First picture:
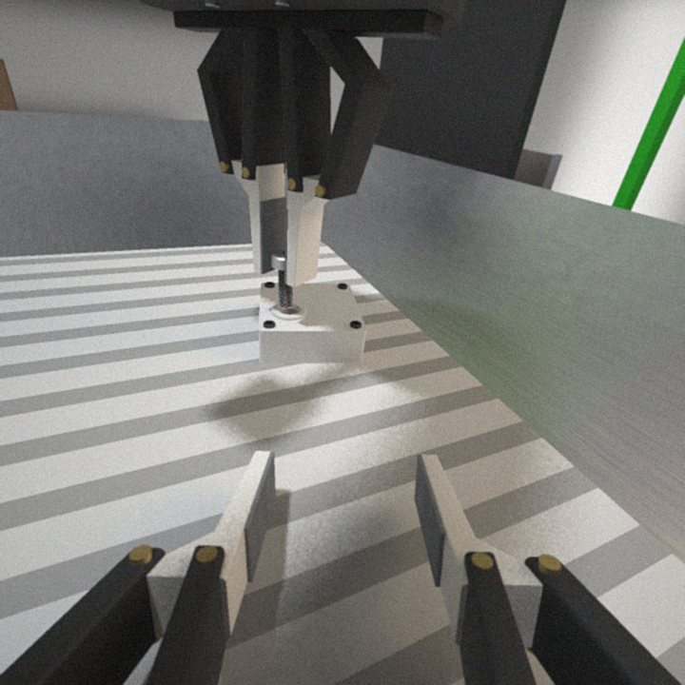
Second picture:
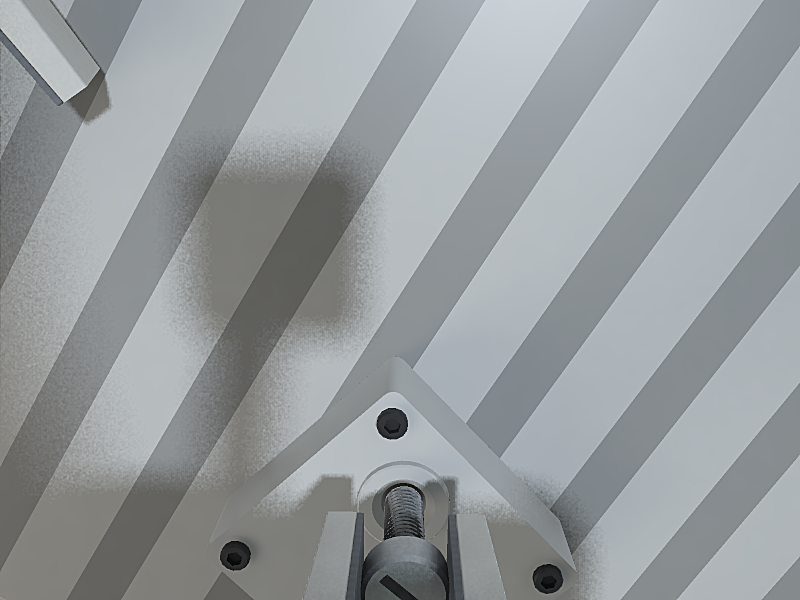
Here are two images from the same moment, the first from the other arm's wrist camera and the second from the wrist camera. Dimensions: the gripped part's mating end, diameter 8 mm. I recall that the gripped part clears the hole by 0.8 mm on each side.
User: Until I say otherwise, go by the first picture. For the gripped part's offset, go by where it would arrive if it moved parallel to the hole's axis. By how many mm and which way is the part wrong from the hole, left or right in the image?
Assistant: 2.1 mm left
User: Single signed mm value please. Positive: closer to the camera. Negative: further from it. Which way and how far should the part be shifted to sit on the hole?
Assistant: -2.3
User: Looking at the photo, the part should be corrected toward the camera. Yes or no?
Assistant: No
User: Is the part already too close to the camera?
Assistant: Yes
